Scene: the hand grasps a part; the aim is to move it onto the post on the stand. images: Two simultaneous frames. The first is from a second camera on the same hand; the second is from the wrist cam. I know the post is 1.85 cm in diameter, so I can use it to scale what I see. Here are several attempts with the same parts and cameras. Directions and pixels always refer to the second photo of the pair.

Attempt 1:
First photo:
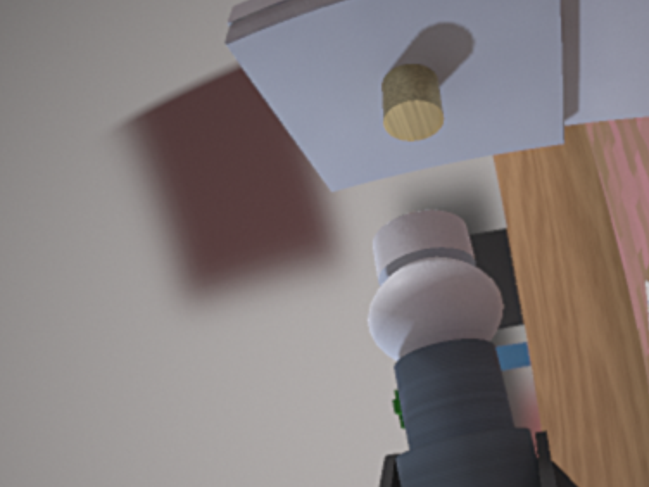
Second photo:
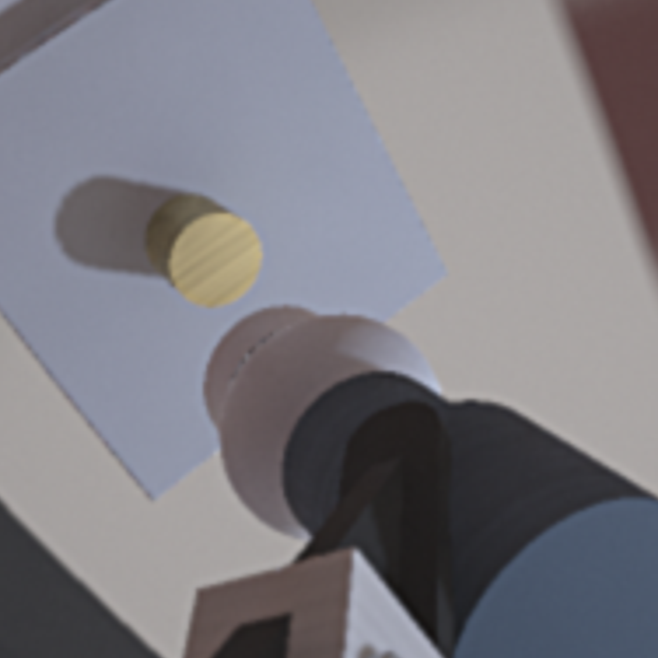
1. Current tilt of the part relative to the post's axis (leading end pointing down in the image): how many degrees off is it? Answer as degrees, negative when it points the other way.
4.4

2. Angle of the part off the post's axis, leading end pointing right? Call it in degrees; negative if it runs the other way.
2.1

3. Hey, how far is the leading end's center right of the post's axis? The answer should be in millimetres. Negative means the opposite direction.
-7.8

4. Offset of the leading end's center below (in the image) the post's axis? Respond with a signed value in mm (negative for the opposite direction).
3.7
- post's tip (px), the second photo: (216, 260)
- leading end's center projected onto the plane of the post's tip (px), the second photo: (180, 287)
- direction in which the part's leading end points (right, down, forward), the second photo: [-0.50, -0.32, 0.80]

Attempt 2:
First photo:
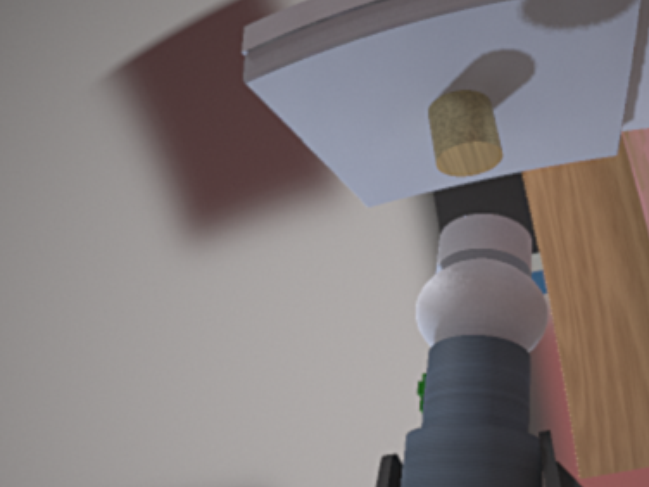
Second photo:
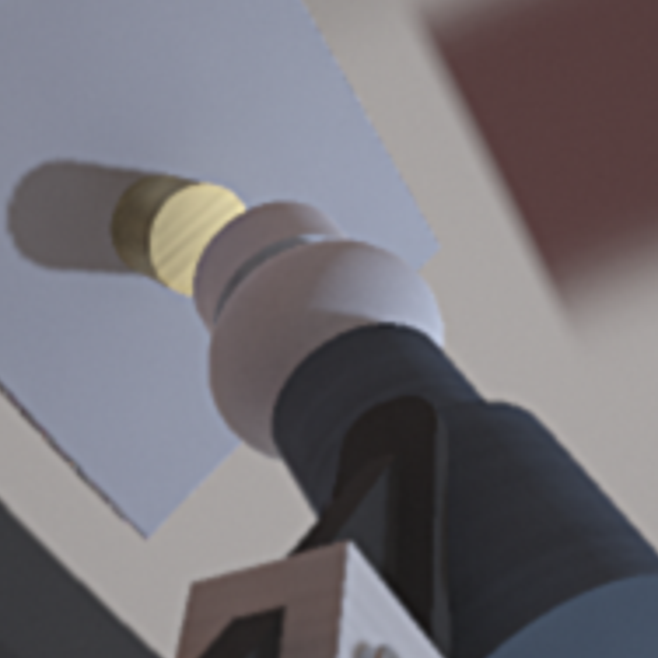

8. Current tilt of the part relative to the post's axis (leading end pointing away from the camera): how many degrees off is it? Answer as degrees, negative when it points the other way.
0.9

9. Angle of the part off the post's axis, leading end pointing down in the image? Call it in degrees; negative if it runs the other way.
-19.5

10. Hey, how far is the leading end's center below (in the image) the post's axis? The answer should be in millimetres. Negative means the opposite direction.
1.3

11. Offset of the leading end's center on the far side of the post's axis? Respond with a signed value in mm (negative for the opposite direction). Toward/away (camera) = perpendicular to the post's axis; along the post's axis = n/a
-1.2
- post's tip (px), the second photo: (202, 240)
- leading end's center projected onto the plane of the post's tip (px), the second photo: (193, 246)
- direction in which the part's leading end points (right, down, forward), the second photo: [-0.48, -0.57, 0.67]

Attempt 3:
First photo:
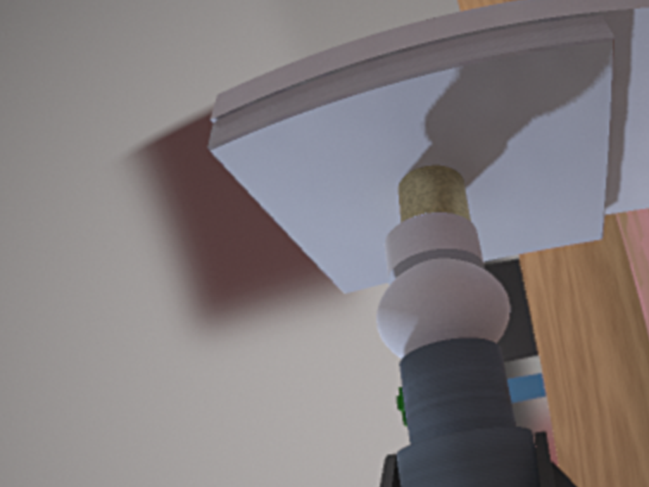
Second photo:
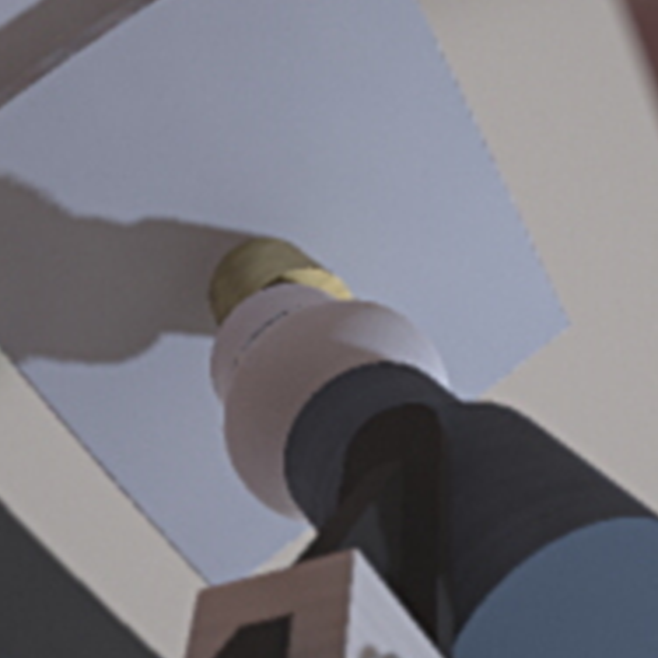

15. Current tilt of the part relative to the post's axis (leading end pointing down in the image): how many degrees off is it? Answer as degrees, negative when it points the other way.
1.5

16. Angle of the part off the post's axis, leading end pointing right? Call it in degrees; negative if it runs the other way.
0.8

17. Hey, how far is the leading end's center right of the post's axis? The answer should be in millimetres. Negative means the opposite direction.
-3.9

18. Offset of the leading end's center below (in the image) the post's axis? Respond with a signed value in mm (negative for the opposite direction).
3.0
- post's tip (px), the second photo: (300, 327)
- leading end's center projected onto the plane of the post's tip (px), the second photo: (278, 351)
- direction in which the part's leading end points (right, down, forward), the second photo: [-0.48, -0.38, 0.79]

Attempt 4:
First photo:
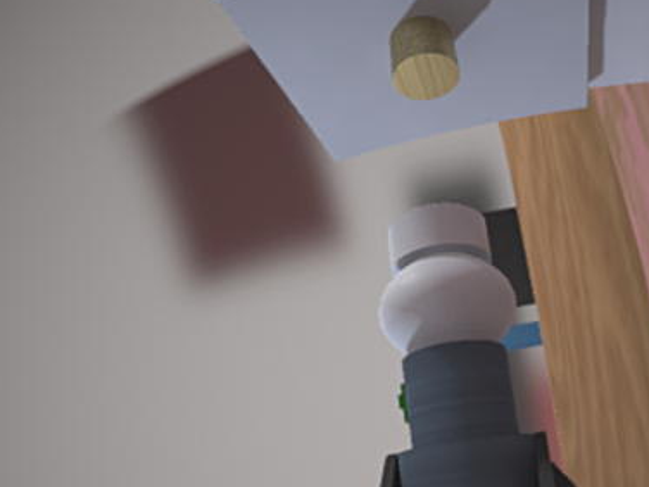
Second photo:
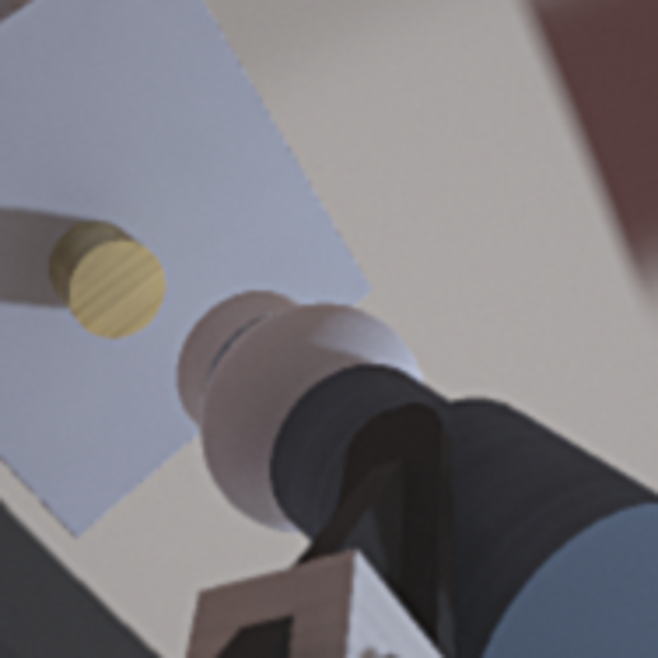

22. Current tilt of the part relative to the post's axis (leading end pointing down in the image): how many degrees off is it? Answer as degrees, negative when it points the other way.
0.3

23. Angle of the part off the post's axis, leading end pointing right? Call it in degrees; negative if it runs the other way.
-0.2

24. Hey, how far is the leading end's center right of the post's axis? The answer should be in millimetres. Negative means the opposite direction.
6.8
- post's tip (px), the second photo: (118, 290)
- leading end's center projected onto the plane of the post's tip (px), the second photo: (153, 284)
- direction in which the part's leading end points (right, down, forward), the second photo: [-0.56, -0.35, 0.75]
